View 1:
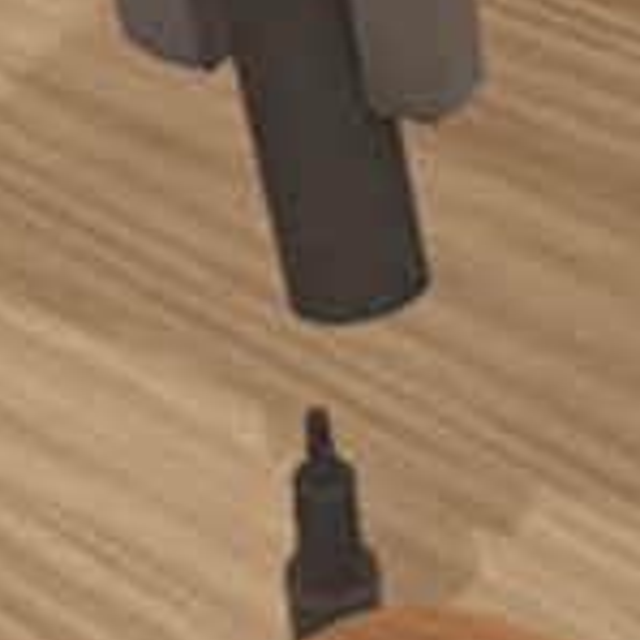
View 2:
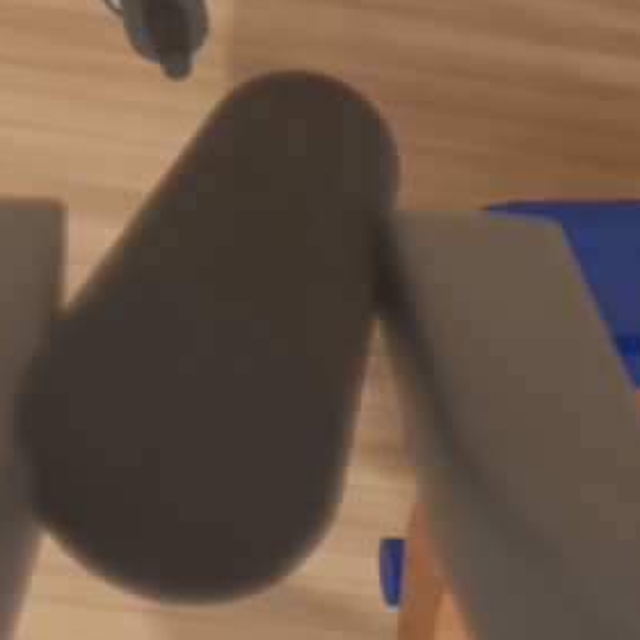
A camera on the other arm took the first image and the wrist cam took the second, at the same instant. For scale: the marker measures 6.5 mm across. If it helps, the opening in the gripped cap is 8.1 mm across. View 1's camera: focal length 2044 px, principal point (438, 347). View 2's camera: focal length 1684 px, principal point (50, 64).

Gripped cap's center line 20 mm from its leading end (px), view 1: (310, 59)
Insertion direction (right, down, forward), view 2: [-0.02, -0.36, 0.93]
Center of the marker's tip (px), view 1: (317, 413)
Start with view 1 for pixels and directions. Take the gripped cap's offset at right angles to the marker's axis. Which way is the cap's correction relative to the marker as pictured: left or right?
Left
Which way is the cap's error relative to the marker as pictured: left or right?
Right
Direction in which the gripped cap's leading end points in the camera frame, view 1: [0.17, 0.88, 0.43]
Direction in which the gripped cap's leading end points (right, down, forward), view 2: [0.24, -0.18, 0.95]
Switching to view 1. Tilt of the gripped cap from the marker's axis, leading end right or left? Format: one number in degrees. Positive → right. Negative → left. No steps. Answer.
7.1
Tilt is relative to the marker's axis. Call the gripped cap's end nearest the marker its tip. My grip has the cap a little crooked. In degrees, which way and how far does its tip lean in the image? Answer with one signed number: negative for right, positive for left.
-7.1°
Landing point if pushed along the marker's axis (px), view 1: (370, 433)
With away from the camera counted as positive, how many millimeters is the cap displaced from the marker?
-3.0 mm
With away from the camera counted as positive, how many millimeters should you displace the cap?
3.0 mm
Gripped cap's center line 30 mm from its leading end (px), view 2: (216, 351)
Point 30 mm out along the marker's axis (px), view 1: (291, 132)
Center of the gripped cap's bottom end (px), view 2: (296, 169)
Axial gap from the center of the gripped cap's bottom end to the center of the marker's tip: 15.7 mm
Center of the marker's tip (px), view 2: (177, 67)
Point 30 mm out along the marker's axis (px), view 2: (232, 290)
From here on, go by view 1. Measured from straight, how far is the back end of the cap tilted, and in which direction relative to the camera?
17.0°, away from the camera
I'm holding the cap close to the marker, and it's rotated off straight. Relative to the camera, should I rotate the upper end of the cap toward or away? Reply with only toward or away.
toward
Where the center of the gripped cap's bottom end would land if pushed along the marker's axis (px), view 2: (259, 68)
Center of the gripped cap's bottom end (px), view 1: (360, 294)
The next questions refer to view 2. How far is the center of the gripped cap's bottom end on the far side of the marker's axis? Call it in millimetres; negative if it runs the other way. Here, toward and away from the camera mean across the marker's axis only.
1.8
